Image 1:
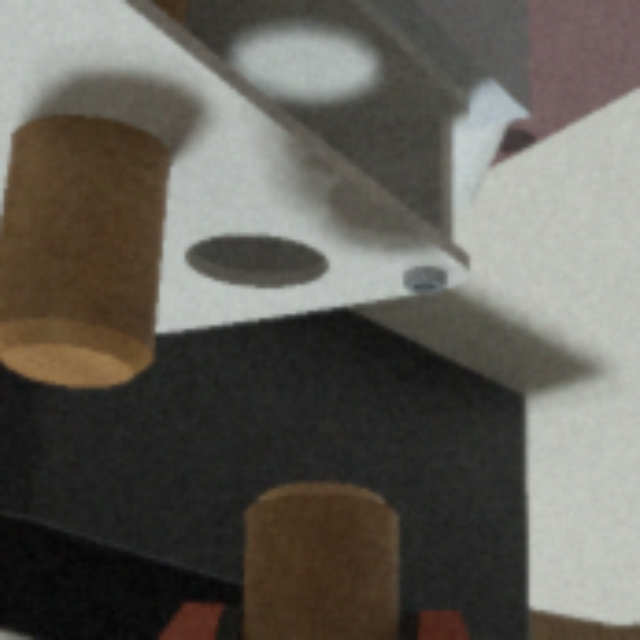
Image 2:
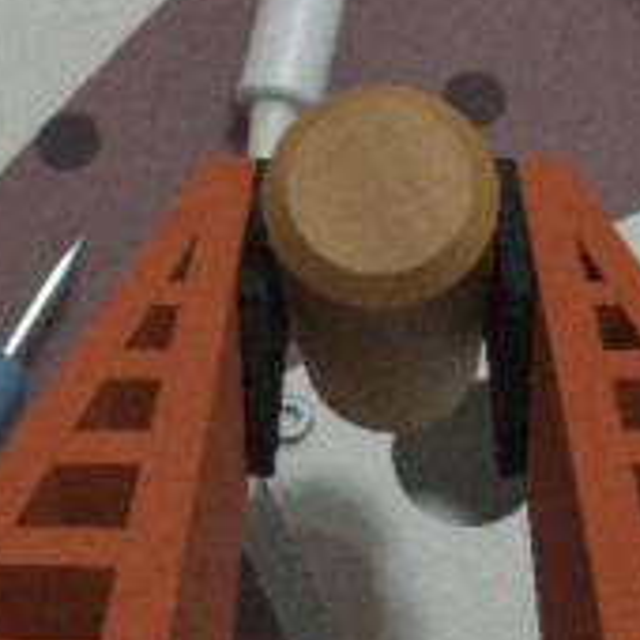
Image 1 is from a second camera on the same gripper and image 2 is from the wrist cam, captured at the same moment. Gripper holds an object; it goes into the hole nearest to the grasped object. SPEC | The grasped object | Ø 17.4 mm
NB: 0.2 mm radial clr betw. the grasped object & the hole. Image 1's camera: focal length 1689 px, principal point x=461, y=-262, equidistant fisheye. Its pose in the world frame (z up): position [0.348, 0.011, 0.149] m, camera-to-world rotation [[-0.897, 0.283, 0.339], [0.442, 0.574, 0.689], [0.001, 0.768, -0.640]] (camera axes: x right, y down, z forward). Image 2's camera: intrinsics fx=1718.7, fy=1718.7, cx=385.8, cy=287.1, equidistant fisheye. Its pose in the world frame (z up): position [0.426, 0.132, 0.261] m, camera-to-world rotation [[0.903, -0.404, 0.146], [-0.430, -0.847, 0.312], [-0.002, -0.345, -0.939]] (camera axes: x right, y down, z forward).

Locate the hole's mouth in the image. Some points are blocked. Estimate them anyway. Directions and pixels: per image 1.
x=256, y=262
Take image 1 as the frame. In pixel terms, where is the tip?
x=322, y=499
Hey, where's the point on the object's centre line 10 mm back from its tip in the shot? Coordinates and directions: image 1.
x=320, y=580
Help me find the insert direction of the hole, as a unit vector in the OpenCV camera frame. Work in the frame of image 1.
[0.00, -0.77, 0.64]
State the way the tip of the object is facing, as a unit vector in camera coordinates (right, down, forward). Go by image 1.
[-0.02, -0.73, 0.68]
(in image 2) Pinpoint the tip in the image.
x=392, y=351
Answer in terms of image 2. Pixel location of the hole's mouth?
x=469, y=451
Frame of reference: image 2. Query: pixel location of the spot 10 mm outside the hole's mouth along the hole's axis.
x=473, y=427
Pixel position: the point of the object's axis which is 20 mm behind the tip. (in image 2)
x=387, y=292
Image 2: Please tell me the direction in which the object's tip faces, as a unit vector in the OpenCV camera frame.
[0.02, 0.29, 0.96]
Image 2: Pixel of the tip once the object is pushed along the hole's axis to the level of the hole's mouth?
x=391, y=431
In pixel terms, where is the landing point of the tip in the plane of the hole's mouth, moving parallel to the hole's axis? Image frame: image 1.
x=330, y=270
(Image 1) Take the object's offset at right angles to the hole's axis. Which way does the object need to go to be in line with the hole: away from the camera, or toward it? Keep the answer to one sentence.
It needs to go toward the camera.
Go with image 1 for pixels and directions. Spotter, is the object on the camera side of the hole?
No
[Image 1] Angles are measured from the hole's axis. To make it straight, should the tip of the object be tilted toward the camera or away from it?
The tip should be tilted 3° toward the camera.
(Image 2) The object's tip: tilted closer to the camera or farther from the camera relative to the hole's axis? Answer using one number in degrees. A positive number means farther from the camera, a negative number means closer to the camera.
3
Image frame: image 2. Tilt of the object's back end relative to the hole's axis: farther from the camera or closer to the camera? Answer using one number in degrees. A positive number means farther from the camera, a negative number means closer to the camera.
-3
